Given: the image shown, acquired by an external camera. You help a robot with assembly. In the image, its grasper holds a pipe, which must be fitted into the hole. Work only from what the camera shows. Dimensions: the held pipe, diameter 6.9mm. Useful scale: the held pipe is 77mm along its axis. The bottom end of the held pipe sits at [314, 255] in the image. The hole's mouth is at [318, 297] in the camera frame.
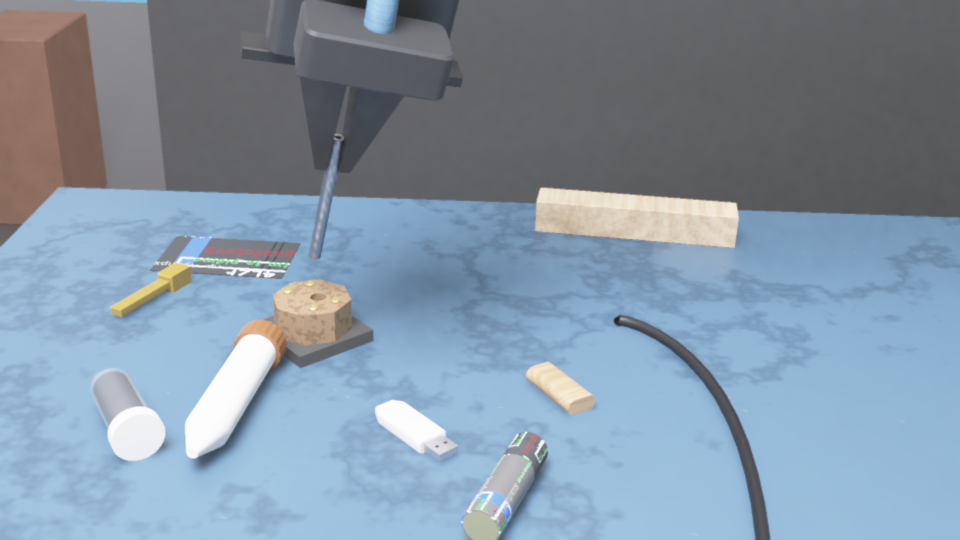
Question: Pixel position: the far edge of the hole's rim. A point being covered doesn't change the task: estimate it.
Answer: [318, 293]
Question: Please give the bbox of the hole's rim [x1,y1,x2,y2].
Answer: [310, 293, 326, 300]
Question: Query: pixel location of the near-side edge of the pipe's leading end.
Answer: [314, 259]
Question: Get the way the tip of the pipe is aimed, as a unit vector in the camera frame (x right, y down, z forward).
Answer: [-0.24, 0.79, 0.57]
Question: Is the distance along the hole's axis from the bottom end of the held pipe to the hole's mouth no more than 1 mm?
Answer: No
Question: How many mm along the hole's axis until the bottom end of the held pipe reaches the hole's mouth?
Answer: 25.3 mm
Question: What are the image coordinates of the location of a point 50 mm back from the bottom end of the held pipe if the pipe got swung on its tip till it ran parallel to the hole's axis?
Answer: [311, 171]
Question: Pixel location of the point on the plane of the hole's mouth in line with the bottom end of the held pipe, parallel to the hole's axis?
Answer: [316, 296]
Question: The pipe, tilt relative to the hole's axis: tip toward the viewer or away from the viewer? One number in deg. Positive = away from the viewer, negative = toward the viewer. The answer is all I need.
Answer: +11.6
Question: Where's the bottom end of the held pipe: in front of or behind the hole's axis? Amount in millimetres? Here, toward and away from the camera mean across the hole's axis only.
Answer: Behind, 0.9 mm
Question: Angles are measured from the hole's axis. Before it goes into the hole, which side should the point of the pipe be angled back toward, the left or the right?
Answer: It should be angled back toward the right.
